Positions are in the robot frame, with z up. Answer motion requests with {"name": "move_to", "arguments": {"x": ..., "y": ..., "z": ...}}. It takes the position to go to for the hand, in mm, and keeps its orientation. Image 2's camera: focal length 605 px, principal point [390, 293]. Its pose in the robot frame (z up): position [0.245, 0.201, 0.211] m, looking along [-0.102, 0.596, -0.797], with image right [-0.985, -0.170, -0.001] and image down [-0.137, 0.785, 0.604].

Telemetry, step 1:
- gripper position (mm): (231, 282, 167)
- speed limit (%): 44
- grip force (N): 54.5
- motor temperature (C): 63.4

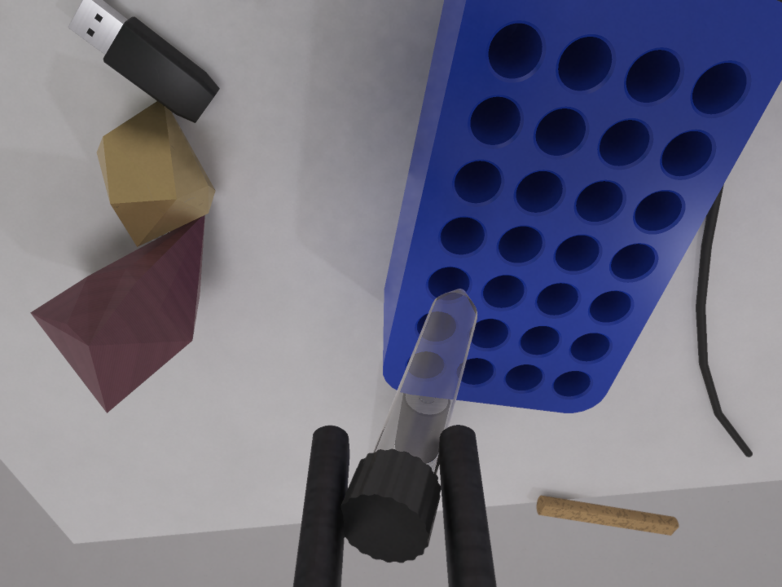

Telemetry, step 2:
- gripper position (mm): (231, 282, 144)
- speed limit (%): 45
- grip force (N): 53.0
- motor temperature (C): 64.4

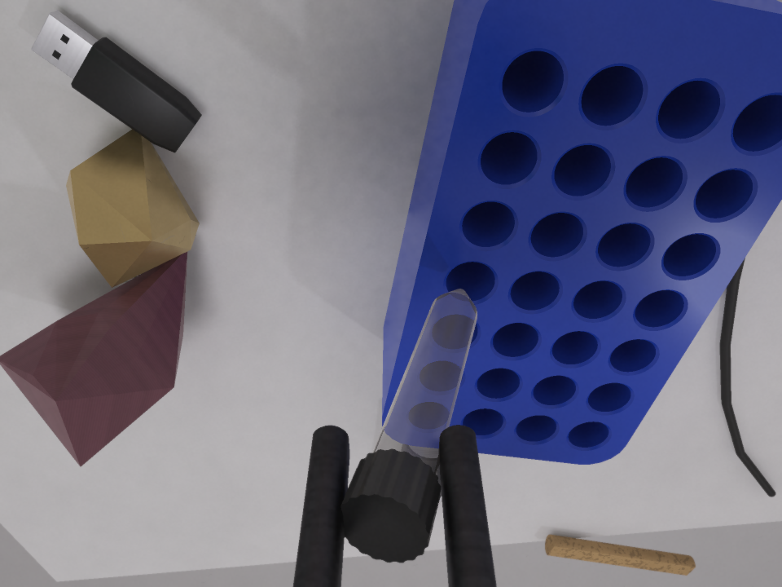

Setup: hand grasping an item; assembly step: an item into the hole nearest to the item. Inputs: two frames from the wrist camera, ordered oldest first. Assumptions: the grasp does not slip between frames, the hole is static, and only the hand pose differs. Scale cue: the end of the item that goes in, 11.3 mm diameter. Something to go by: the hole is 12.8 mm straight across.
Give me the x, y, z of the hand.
(231, 282, 144)
